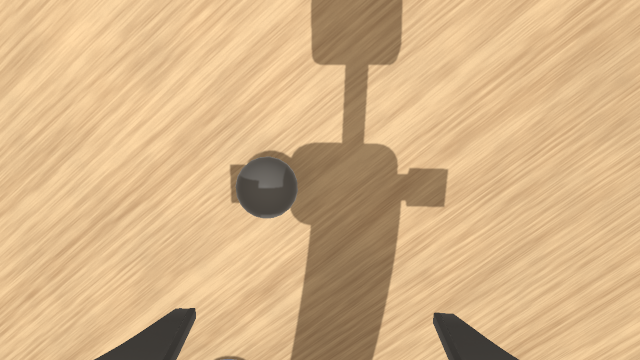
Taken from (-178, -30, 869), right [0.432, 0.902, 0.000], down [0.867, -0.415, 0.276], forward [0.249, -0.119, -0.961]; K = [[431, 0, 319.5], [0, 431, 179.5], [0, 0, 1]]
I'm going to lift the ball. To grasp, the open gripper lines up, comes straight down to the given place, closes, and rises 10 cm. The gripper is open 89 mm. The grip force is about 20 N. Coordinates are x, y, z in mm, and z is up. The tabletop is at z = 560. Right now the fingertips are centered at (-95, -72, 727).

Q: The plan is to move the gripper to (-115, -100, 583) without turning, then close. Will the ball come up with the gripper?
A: Yes.
